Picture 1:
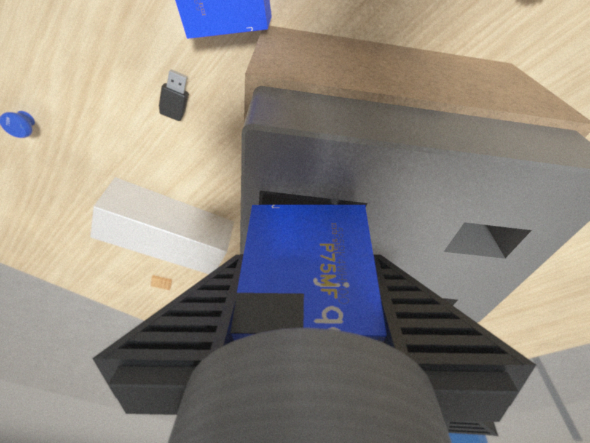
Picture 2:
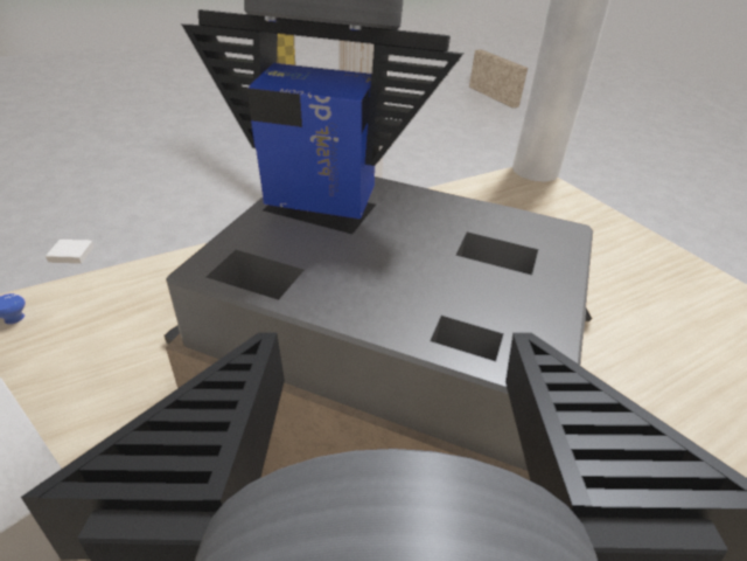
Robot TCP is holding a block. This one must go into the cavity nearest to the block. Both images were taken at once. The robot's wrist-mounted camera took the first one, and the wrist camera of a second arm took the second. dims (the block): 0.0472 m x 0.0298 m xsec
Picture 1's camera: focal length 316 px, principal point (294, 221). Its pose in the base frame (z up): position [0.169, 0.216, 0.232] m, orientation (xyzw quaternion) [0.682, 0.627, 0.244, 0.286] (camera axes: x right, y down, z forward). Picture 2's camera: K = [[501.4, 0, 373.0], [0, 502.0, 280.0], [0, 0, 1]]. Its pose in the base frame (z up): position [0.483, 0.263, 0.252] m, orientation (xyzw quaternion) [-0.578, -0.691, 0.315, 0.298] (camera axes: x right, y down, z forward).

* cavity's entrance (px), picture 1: (308, 221)
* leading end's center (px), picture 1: (308, 227)
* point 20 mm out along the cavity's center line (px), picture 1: (308, 254)
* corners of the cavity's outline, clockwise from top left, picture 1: (259, 190), (367, 203), (350, 247), (256, 237)
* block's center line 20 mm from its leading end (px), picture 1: (308, 264)
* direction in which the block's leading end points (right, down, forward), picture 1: [0.03, -0.74, 0.67]
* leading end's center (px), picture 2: (320, 194)
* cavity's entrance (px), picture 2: (320, 207)
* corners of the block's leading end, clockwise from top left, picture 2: (285, 172), (374, 185), (360, 219), (263, 204)
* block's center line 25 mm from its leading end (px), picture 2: (318, 147)
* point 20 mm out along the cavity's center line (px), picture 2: (319, 170)
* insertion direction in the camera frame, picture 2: [-0.05, 0.78, 0.62]
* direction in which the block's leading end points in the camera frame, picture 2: [-0.02, 0.74, 0.67]
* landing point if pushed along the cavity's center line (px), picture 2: (320, 205)
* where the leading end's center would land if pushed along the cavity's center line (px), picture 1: (308, 218)
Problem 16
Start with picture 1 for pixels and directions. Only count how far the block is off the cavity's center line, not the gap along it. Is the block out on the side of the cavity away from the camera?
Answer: No
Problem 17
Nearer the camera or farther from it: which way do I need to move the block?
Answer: Farther from it.
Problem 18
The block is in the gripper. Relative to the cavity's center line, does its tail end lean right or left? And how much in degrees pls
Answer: 0°
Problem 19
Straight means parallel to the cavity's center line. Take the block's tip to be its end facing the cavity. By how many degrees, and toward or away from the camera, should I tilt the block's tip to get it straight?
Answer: 4 degrees, away from the camera.
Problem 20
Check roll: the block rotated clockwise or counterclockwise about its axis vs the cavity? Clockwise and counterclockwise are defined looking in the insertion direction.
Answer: counterclockwise
